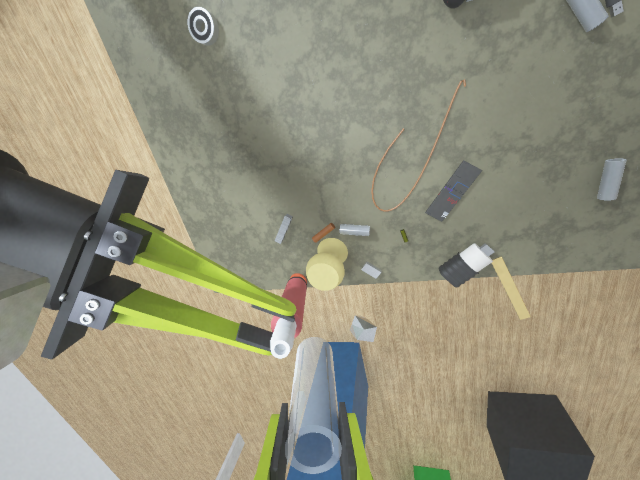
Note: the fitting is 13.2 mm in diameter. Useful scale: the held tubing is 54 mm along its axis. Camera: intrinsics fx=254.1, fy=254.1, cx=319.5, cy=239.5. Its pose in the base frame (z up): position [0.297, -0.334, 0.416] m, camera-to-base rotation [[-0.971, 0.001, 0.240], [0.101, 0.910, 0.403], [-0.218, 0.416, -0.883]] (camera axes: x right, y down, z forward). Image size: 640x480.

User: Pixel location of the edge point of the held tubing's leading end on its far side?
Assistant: x=312, y=368

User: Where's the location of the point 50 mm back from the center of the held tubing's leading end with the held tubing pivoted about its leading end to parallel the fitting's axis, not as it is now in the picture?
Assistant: x=314, y=430

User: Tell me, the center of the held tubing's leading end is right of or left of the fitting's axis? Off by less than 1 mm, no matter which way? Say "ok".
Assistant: right

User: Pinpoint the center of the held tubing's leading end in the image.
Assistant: x=314, y=352

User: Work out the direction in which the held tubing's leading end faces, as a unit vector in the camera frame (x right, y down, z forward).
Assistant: [-0.01, -0.17, 0.99]

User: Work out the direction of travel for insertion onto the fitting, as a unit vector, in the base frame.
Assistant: [0.26, 0.31, -0.91]

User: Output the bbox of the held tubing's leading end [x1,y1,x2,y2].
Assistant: [297, 336, 332, 368]

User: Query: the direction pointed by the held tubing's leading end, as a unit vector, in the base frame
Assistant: [0.25, 0.25, -0.94]

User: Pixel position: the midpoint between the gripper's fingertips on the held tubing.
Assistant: x=313, y=427

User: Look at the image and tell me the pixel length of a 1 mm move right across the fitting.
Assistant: 1.8

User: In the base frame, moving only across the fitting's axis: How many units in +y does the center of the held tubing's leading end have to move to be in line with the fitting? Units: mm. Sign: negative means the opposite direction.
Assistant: -4

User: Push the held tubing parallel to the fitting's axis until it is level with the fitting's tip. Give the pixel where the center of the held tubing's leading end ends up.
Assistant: x=314, y=352

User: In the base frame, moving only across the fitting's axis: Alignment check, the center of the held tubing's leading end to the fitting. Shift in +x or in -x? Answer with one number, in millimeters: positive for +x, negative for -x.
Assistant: +18

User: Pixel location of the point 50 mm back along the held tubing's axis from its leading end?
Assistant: x=313, y=439

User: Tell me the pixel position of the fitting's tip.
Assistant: x=280, y=349

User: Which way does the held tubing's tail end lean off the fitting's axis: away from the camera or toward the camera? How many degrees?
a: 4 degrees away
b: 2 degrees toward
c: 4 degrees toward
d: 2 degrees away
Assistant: a

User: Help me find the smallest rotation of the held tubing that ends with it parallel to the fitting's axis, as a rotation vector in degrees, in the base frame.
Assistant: [4, -1, 1]

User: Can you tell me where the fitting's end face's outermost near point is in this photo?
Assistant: x=281, y=340
